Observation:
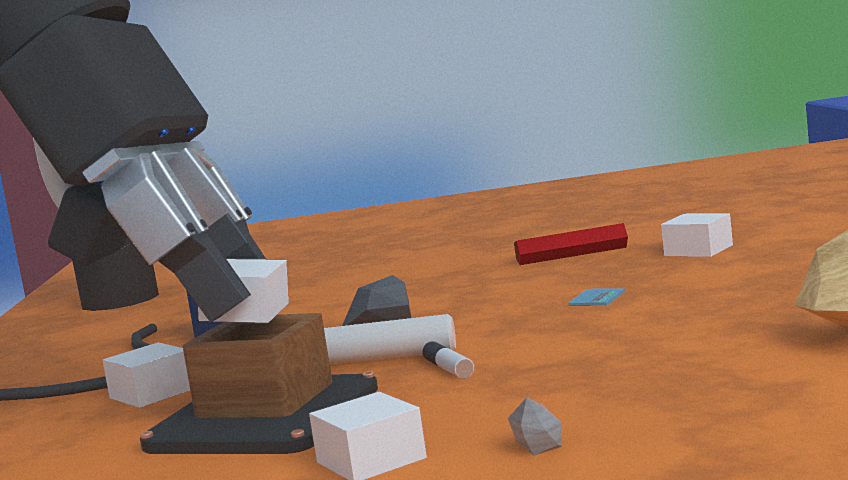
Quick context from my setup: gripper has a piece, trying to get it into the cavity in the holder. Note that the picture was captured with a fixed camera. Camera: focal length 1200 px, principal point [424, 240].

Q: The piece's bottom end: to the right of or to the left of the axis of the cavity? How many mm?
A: 2.8 mm left
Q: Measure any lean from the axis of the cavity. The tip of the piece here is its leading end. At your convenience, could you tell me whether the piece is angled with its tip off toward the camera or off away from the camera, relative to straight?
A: Away
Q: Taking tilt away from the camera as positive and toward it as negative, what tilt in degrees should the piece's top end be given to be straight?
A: +3°
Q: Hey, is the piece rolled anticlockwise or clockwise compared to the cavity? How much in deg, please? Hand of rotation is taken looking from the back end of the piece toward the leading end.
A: 10 deg anticlockwise
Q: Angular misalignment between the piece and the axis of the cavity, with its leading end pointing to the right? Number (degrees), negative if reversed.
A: -6
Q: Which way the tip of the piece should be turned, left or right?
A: It should be turned to the right.
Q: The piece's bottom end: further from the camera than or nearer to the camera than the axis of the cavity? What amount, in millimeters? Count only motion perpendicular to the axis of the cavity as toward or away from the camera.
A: 1.7 mm further
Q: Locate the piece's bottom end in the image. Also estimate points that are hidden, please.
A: [244, 312]
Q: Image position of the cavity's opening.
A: [253, 329]
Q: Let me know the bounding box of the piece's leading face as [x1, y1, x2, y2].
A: [198, 301, 288, 322]
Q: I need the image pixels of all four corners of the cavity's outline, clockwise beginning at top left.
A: [204, 340], [239, 320], [301, 317], [268, 338]
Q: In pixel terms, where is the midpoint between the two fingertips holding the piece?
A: [246, 300]
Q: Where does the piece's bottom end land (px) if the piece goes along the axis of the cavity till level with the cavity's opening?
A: [247, 329]
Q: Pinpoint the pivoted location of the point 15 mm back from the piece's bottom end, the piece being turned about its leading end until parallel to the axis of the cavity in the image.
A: [239, 281]
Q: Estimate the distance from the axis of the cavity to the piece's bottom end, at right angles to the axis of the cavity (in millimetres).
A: 3.3
